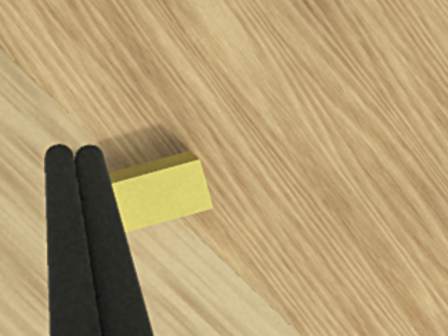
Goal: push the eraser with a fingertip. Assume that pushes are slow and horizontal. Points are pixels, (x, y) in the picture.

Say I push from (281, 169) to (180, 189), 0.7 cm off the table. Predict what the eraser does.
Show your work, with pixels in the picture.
In the picture, it goes mostly left.
The center of mass is at (141, 195).
The push's line passes through the center of mass.
Pushing left, through the center of mass, slides it with almost no turn.
Answer: It slides along with almost no turn.
